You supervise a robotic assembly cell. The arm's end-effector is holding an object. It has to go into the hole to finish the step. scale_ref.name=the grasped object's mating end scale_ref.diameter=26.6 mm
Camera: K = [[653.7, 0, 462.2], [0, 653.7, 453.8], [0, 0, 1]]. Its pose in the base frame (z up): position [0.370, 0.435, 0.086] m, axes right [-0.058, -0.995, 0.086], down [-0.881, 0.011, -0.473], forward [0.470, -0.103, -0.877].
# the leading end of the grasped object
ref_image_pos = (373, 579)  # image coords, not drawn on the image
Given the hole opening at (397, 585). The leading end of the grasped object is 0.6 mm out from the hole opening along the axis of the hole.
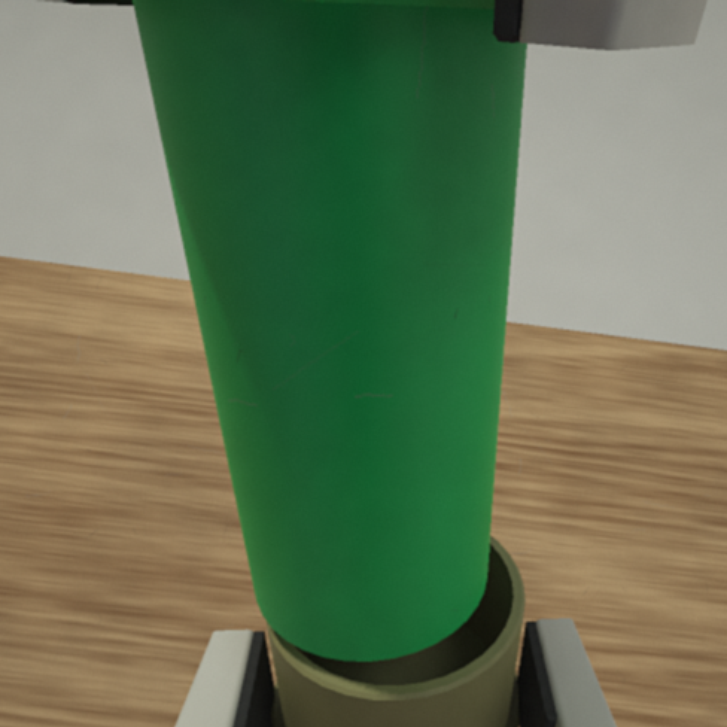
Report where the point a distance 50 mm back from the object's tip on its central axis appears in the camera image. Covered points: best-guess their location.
(345, 100)
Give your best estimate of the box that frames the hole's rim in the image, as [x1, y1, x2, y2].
[277, 510, 513, 685]
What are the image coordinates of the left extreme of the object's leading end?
(275, 585)
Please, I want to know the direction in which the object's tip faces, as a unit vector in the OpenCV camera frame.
[-0.03, 0.83, 0.56]
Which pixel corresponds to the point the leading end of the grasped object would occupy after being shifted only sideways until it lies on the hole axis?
(397, 581)
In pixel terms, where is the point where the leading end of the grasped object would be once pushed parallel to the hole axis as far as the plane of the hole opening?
(373, 583)
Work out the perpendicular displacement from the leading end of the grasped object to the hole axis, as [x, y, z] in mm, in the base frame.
[-0.4, -2.8, 0.2]
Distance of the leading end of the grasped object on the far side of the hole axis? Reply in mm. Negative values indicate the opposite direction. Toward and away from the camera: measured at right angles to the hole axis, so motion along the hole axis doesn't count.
0.5
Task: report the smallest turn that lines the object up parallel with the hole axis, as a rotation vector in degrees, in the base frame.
[1, -1, 0]
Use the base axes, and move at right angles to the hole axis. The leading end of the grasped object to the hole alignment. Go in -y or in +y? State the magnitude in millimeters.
-y, 2.8 mm
